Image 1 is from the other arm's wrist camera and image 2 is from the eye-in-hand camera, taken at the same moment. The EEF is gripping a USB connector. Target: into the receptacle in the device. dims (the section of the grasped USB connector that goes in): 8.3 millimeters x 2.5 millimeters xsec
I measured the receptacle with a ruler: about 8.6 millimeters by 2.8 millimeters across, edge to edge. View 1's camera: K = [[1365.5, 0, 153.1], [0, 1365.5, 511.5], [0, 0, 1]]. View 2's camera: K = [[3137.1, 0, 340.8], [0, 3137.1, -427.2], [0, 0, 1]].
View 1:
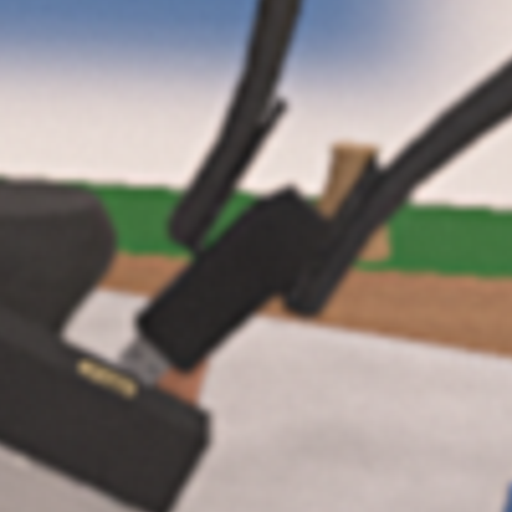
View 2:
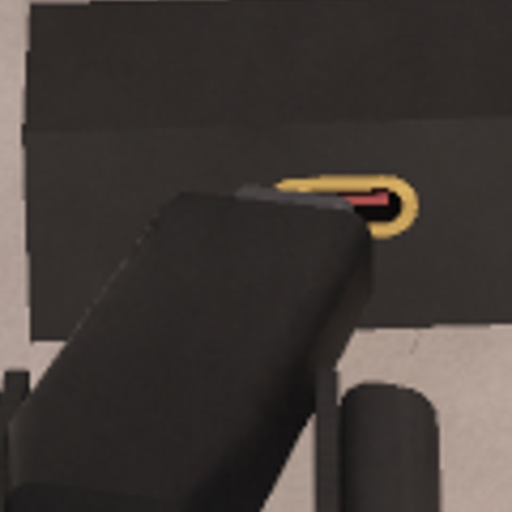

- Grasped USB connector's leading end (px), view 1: (133, 371)
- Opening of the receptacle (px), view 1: (107, 377)
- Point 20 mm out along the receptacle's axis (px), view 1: (158, 280)
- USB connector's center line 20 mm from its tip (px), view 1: (212, 297)
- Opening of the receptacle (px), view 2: (340, 207)
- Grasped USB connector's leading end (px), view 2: (294, 206)
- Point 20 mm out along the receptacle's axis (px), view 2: (360, 379)
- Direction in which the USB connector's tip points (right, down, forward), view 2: [0.23, -0.21, 0.95]
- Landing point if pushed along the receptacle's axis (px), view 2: (291, 175)
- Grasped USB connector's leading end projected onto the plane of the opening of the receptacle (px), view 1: (123, 390)
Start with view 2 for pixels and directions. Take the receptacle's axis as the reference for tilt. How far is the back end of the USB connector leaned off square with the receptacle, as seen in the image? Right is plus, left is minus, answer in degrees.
-16.3°
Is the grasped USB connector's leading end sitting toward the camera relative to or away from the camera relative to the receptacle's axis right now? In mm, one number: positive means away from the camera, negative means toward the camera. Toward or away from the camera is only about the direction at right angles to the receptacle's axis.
-2.9
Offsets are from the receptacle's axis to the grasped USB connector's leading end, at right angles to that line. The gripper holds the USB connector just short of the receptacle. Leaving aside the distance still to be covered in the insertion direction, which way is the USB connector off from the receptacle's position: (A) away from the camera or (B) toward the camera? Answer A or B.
B
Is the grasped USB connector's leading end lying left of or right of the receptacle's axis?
Left
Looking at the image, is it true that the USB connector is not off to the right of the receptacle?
Yes
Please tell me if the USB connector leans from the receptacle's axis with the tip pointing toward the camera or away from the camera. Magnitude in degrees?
Away, 9.3°
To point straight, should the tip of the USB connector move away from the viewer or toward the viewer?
toward
